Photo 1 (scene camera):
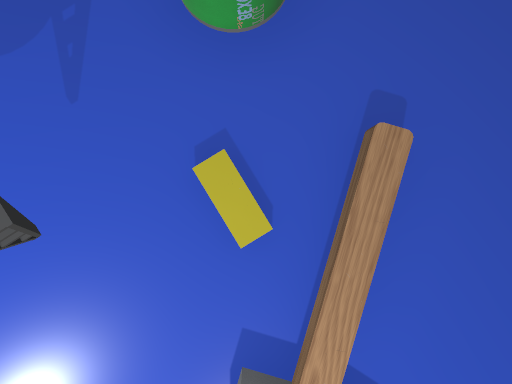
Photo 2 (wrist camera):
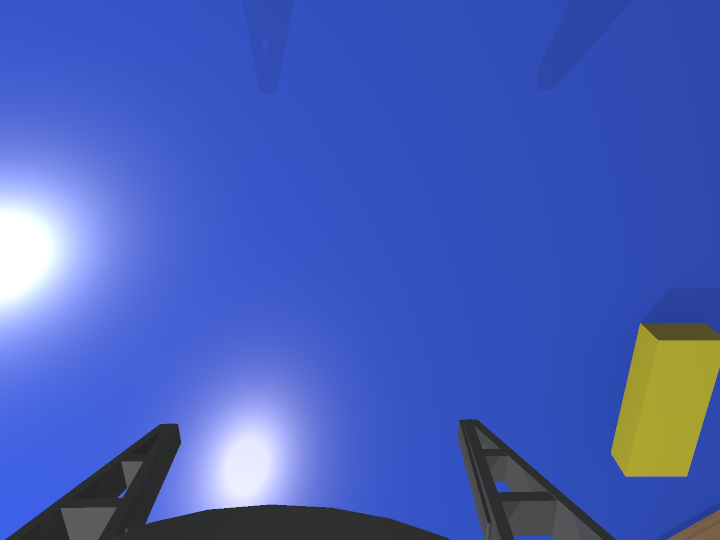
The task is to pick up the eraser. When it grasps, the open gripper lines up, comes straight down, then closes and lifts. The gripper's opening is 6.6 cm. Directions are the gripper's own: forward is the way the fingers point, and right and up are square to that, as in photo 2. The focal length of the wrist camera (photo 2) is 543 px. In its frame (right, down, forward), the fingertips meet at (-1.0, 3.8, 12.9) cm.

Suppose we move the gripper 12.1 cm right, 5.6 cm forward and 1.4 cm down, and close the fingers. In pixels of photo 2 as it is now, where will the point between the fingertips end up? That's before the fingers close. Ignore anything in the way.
(685, 352)

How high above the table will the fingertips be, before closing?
0.7 cm

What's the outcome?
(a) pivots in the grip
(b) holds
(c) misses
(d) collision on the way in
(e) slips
b

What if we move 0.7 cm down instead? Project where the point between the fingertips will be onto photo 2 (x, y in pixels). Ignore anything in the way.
(320, 455)

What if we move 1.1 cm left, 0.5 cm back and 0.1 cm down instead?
(271, 448)

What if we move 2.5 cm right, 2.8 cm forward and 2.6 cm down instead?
(411, 438)

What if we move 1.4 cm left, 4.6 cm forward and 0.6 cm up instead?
(283, 319)

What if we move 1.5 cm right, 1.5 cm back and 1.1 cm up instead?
(385, 432)

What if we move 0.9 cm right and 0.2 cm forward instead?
(356, 426)

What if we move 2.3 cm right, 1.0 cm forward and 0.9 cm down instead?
(410, 431)
